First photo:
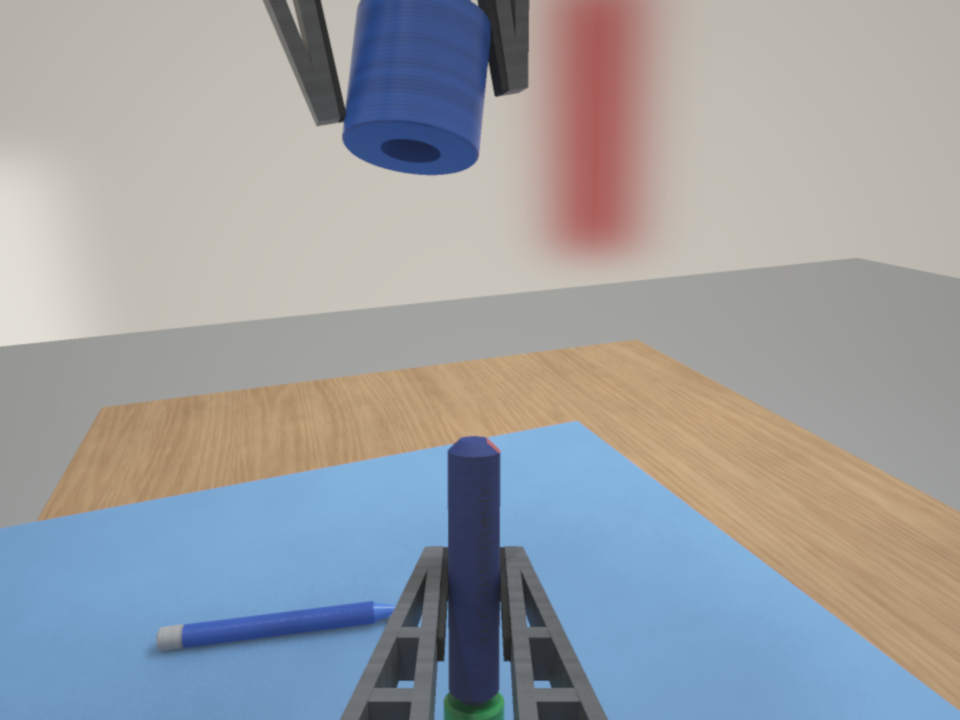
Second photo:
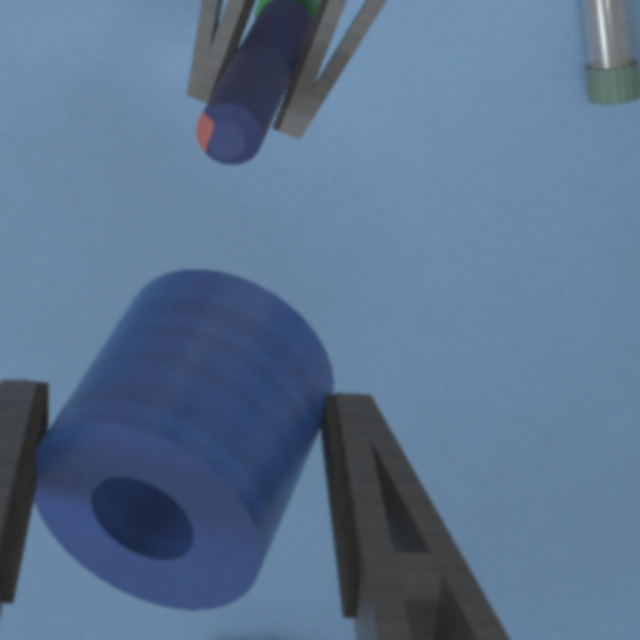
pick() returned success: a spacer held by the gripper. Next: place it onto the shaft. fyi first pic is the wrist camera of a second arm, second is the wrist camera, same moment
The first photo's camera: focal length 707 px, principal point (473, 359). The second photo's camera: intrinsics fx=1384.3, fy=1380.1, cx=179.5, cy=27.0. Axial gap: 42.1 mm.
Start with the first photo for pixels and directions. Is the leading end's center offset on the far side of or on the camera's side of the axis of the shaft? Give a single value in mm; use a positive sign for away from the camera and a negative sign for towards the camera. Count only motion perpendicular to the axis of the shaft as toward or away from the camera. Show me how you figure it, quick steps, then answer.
The first photo: leading end at (410, 151), shaft at (473, 439)
The second photo: leading end at (228, 356), shaft at (225, 140)
Let g be the gap along the axis, d the offset away from the first photo's camera, and s the offset to the right in the first photo
s ≈ -9.1 mm
In the first photo it looks 40.6 mm out along the axis: 0.98 g + 0.22 d + 0.01 s = 40.6
In the second photo it looks 16.8 mm out along the axis: 0.47 g + 0.88 d + 0.13 s = 16.8
Solving: g = 42.0 mm, d = -2.0 mm
Answer: -2.0
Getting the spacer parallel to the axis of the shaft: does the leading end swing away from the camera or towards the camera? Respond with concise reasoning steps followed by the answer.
If it were straight, the spacer would be seen about 100° from end-on
It's seen about 111° from end-on
Its rear end leans 111 - 100 = 11° away from the camera, so its leading end points towards the camera
Answer: Away
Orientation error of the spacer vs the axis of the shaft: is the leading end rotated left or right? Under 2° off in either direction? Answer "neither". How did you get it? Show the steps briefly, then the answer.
Leading end at (410, 151)
10 mm back along its center line: (417, 83)
If it were straight, that would be at (410, 78)
The difference has a component of 7.3 px right
At about 7.08 px/mm, that's 7.3 / 7.08 = 1.0 mm
Its rear end leans asin(1.0 / 10) = 6° that way, so its leading end points left
Answer: Left
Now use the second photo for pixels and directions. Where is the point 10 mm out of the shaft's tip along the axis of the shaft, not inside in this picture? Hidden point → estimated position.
(206, 178)
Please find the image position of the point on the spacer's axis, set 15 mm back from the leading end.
(161, 482)
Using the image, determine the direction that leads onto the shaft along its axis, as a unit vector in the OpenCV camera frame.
[0.24, -0.34, 0.91]
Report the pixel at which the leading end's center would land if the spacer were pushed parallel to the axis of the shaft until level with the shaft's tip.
(304, 152)
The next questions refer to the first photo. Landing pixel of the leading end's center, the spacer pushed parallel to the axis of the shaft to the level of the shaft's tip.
(413, 442)
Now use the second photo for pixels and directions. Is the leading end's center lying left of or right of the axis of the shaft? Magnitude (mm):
Right, 8.9 mm
